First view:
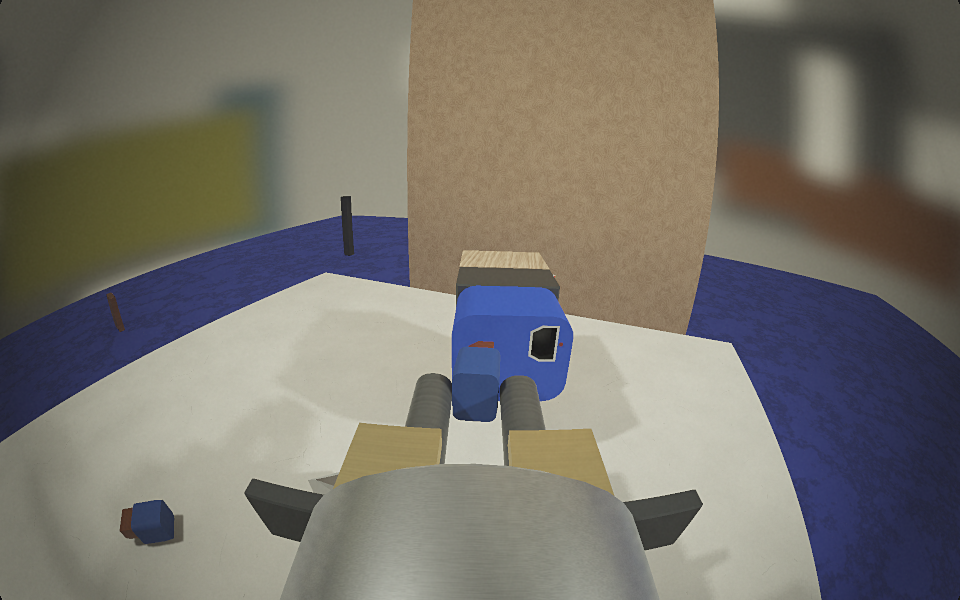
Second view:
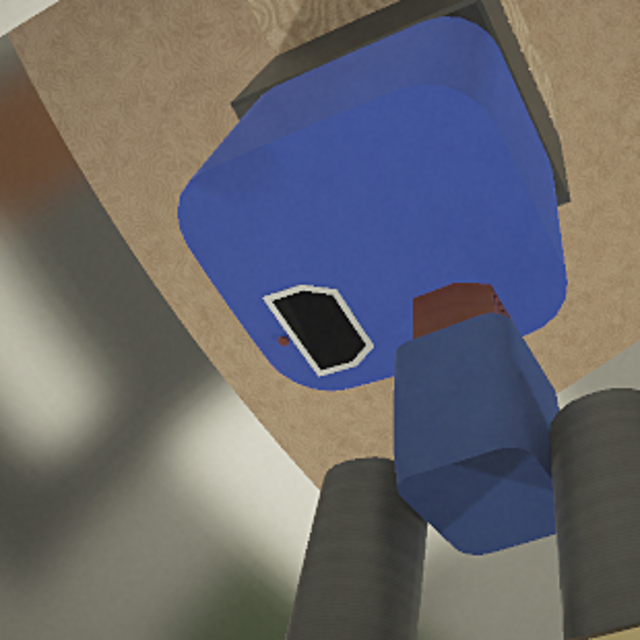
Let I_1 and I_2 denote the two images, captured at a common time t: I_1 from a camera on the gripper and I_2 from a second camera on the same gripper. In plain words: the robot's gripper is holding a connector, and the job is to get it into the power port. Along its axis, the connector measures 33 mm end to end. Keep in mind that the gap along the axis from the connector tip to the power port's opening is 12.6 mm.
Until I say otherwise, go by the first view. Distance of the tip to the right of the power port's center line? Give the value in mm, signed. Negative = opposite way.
-29.0
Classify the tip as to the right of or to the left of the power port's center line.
left
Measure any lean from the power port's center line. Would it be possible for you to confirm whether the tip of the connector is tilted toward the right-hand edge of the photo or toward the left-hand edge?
It is tilted toward the right-hand edge.
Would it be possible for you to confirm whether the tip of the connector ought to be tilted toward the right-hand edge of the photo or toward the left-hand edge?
It ought to be tilted toward the left-hand edge.
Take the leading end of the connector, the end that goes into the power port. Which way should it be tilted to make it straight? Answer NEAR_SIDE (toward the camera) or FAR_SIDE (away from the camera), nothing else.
NEAR_SIDE
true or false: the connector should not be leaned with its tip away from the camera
true
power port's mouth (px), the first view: (543,344)
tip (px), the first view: (480,358)
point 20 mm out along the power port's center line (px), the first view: (550,367)
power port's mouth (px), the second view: (322,328)
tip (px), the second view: (472,323)
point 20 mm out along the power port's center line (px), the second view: (297,408)
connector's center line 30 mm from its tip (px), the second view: (490,489)
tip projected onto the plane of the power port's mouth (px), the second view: (475,274)
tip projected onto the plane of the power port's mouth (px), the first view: (480,344)
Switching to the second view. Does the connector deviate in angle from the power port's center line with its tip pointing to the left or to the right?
left
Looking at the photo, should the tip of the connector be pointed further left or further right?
It should be pointed further right.
